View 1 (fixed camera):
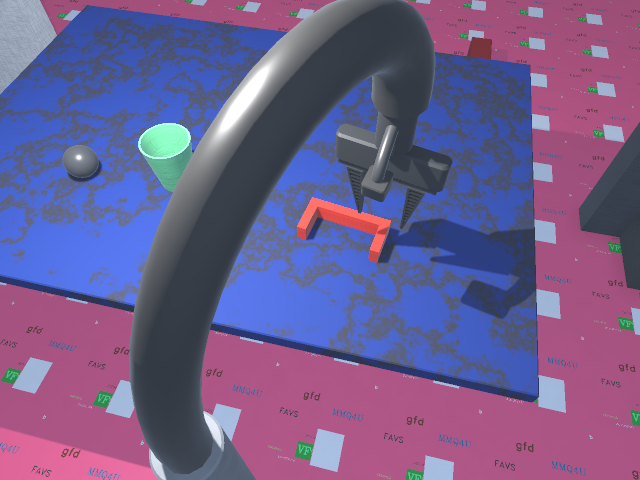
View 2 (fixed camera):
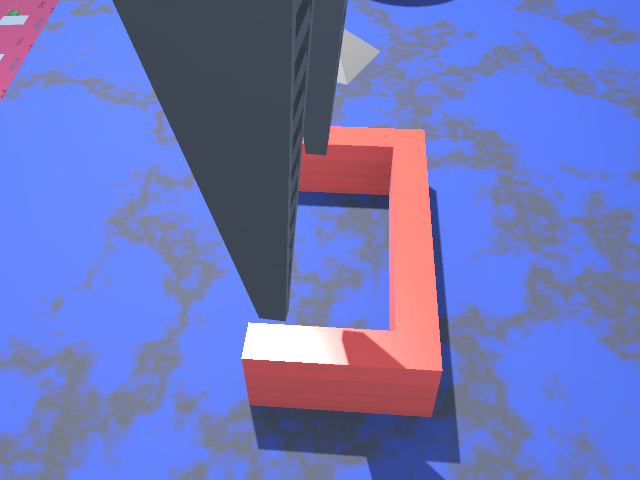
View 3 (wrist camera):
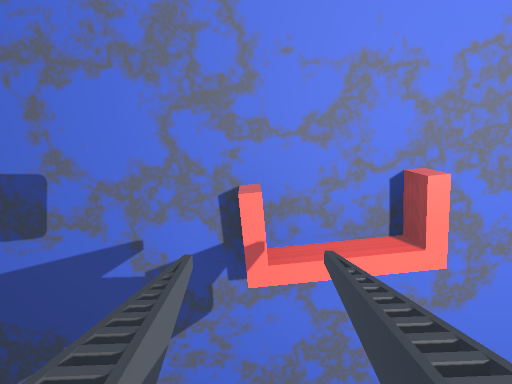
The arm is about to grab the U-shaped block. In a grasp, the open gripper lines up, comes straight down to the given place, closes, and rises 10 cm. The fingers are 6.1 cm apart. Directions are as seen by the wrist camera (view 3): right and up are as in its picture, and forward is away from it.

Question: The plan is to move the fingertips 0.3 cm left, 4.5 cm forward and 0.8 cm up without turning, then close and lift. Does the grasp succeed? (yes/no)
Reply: no

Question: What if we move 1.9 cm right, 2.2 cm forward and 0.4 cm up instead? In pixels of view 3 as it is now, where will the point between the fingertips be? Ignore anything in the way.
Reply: [293, 242]

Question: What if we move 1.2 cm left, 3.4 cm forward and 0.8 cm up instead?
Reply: [237, 232]

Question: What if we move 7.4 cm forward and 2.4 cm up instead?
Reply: [257, 201]

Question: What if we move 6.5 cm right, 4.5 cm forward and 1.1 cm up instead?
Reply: [364, 223]

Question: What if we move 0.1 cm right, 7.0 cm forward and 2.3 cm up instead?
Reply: [258, 203]
